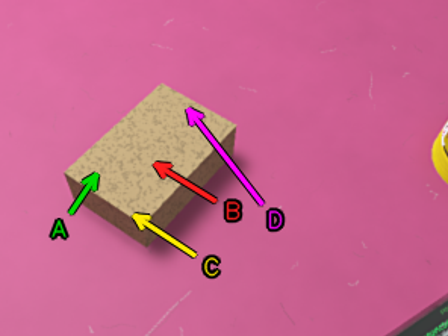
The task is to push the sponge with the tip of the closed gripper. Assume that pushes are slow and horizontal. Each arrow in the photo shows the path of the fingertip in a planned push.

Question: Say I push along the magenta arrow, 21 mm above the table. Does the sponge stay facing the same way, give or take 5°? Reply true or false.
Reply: false

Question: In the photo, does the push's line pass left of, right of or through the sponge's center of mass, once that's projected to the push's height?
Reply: Right of it

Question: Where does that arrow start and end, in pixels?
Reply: From [261, 203] to [189, 110]
